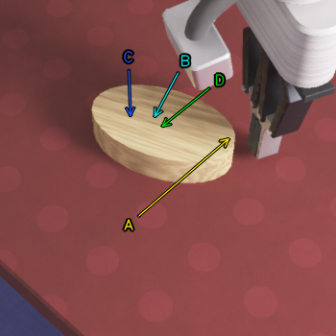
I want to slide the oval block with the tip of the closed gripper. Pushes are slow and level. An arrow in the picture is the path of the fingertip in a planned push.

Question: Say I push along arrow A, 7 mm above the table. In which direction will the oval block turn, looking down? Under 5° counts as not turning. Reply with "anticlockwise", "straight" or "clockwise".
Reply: anticlockwise
